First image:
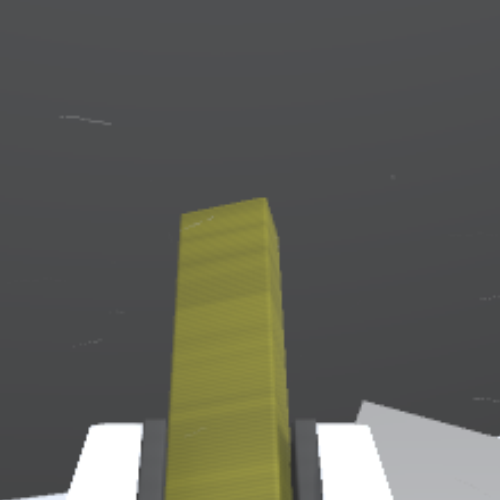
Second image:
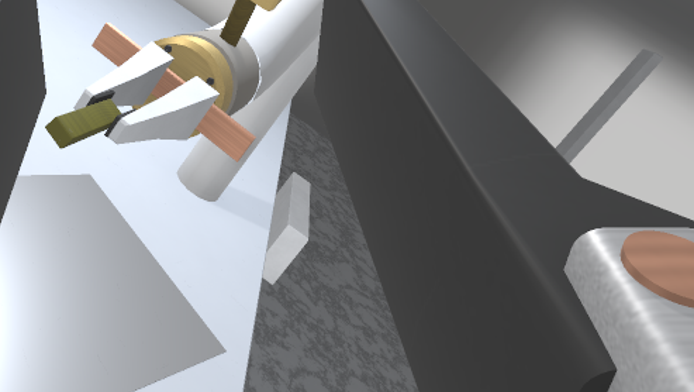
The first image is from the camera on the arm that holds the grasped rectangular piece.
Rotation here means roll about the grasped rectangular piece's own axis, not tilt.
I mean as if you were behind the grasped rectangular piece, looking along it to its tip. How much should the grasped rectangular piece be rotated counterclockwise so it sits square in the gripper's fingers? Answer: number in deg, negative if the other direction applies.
-15
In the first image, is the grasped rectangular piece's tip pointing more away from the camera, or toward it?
away
